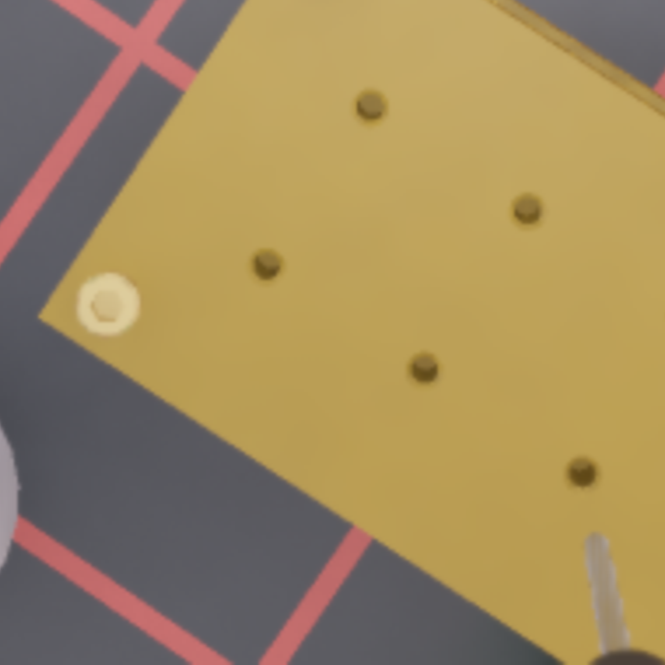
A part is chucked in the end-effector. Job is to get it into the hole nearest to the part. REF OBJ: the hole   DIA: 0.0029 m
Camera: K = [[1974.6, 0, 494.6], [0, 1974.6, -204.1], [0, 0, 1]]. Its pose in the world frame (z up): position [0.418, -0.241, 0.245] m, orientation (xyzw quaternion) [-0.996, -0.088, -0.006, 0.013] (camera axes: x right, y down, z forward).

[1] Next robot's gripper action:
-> It's lined up and straight, so push it straight in.

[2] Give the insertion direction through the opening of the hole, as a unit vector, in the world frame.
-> [0.00, 0.00, -1.00]

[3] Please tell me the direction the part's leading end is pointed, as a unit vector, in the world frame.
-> [0.00, -0.01, -1.00]

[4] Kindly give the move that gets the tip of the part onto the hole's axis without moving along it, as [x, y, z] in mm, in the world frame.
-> [0.0, -0.2, 0.0]
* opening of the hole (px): (582, 475)
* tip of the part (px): (593, 533)
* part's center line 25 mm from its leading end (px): (613, 633)
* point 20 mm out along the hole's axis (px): (594, 541)
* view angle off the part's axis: 19 deg
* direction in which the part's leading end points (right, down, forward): [-0.02, 0.03, 1.00]
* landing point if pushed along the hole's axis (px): (582, 473)
